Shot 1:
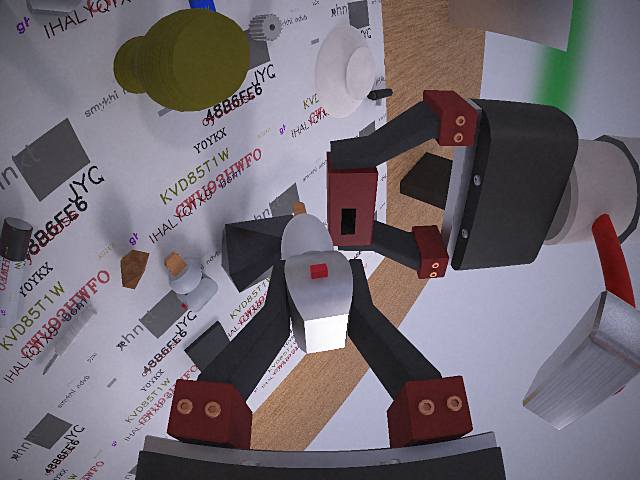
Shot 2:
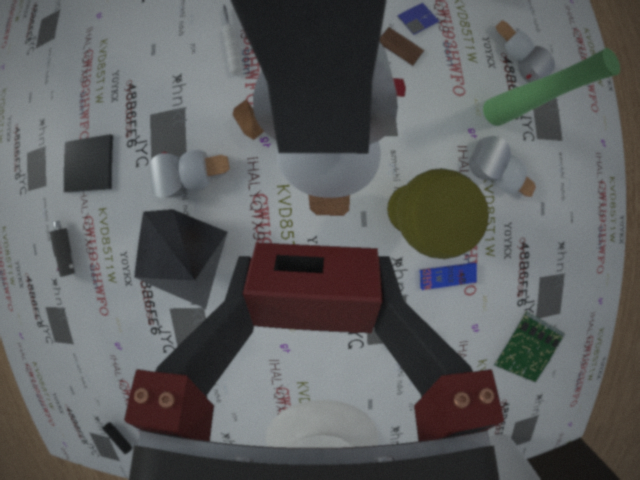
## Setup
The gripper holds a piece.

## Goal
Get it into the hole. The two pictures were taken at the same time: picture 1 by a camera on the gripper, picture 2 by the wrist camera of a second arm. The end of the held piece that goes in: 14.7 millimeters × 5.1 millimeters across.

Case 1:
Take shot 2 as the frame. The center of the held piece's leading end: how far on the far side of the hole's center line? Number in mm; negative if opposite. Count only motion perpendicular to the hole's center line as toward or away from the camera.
23.7

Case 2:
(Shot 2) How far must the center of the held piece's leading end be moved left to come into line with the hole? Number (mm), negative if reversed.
11.0

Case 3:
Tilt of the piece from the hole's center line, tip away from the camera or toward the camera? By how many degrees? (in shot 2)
away, 9°

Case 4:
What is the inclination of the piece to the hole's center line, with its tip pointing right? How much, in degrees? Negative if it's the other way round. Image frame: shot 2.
3

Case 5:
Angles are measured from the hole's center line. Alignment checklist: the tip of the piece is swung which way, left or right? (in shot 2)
right

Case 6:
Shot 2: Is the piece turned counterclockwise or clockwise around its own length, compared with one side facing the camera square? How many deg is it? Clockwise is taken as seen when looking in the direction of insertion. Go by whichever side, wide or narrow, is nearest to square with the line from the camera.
clockwise, 3°
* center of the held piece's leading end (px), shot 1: (298, 210)
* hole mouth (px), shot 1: (348, 222)
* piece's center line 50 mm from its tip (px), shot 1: (316, 295)
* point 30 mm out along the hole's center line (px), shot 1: (354, 265)
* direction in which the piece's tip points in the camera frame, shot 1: [-0.17, -0.69, 0.70]
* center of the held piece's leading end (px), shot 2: (329, 212)
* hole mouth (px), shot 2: (299, 263)
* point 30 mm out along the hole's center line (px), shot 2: (295, 194)
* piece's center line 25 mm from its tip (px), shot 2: (328, 164)
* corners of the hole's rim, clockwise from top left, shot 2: (276, 254), (324, 257), (323, 273), (273, 270)
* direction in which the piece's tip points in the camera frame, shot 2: [0.05, 0.55, 0.84]
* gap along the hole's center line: 2.2 mm
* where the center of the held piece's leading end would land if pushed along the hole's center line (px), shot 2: (329, 216)
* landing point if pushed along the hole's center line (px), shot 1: (298, 208)
